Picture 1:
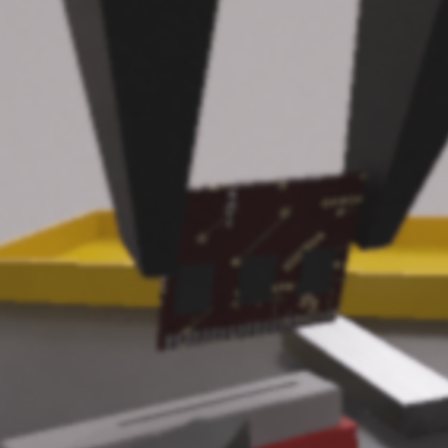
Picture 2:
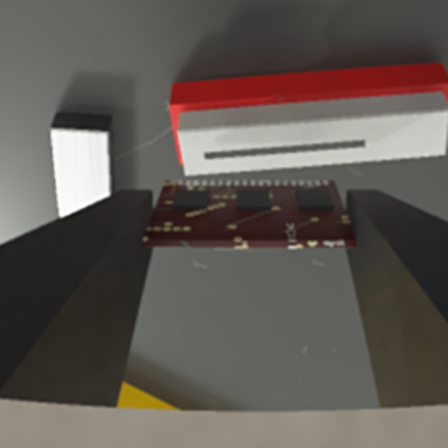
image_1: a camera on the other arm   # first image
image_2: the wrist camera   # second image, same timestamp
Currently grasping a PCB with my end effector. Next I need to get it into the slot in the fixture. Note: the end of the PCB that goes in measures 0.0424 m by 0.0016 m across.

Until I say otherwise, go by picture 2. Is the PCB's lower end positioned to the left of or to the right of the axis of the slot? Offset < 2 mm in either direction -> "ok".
Left

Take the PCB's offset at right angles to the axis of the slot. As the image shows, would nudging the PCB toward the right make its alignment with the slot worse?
No

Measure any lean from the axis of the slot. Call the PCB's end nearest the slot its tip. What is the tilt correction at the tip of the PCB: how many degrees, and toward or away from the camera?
21.8° toward the camera

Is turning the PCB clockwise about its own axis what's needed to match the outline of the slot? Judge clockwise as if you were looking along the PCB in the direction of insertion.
No
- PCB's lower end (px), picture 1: (249, 335)
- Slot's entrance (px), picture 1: (212, 402)
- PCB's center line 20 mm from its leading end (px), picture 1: (260, 258)
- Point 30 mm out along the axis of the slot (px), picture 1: (202, 269)
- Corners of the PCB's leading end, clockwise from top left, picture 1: (156, 348), (332, 320), (336, 324), (158, 352)
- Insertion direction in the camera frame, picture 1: [0.03, 0.96, 0.28]
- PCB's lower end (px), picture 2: (249, 183)
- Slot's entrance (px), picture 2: (284, 149)
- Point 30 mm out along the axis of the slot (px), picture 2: (292, 227)
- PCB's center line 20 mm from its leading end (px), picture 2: (249, 211)
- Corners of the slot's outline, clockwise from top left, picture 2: (203, 152), (365, 139), (365, 147), (204, 159)
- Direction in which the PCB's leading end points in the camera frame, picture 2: [0.03, -0.25, 0.97]
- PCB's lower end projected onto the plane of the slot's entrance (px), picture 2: (248, 149)
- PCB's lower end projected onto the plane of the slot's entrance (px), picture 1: (253, 394)

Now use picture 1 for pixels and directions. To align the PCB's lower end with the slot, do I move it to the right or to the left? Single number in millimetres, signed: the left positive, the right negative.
9.0

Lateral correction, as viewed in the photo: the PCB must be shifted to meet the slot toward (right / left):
Left

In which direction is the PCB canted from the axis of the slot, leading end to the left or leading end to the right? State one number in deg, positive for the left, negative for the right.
8.7
